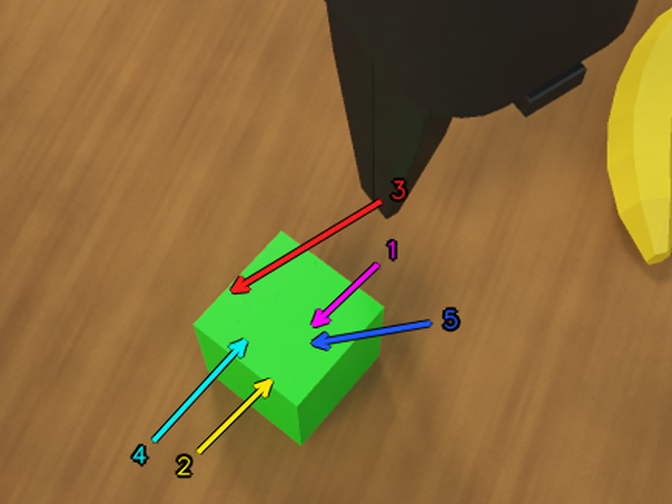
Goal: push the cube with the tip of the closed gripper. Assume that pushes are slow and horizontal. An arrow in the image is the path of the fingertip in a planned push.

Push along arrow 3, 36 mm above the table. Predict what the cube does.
It slides, and turns counterclockwise by about 40° (seen from above).
